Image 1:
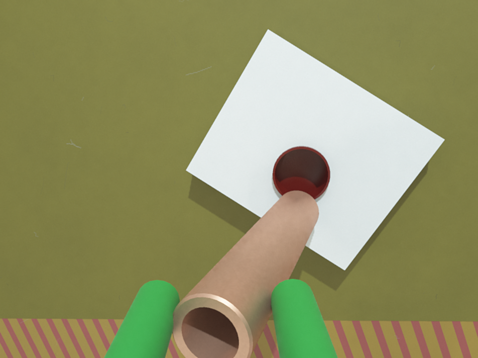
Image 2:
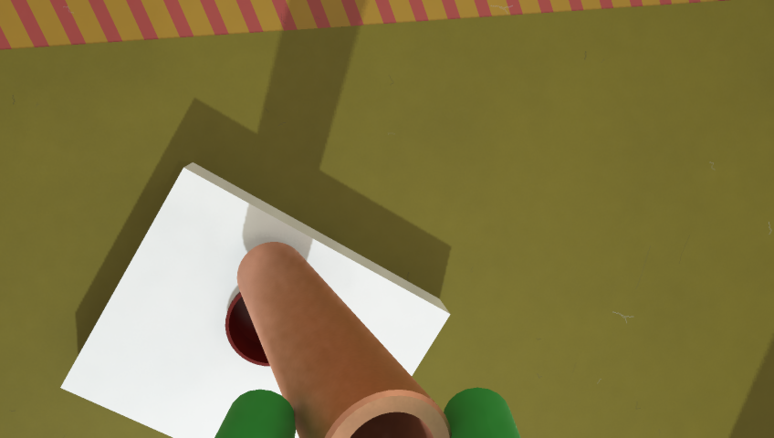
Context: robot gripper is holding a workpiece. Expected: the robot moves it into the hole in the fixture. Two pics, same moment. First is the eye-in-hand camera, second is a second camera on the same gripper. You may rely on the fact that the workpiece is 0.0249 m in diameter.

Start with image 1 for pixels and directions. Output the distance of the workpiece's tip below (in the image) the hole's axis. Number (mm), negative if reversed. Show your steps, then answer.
Tip at (297, 211), hole at (301, 175)
Gap along the axis ≈ 5.3 mm
Pushed straight in, it lands at (297, 209)
Its miss has a component of 33.9 px toward the bottom of the picture
Scale that way ≈ 1.66 px/mm
Offset = 33.9 / 1.66 = 20.4 mm
So: 20.4
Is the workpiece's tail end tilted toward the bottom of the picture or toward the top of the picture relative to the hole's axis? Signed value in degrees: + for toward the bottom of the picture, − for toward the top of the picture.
0
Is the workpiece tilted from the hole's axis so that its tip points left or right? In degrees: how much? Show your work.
Tip at (297, 211)
50 mm back along its center line: (275, 241)
If it were straight, that would be at (297, 243)
The difference has a component of 22.0 px left
At about 2.22 px/mm, that's 22.0 / 2.22 = 9.9 mm
Its tail end leans asin(9.9 / 50) = 11° that way, so its tip points right
So: right, 11°
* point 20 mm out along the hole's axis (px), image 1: (301, 182)
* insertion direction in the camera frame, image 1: [0.14, -0.20, 0.97]
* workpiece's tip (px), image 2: (272, 275)
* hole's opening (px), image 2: (270, 324)
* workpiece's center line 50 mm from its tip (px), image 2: (300, 320)
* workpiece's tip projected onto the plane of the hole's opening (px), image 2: (273, 271)
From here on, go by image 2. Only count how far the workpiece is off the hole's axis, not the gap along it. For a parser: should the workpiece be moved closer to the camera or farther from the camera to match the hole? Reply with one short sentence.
It should be moved farther from the camera.
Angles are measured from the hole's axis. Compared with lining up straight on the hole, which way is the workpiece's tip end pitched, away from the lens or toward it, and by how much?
Away from the lens, 2°
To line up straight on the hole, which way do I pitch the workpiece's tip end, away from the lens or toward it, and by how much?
Toward the lens, 2°
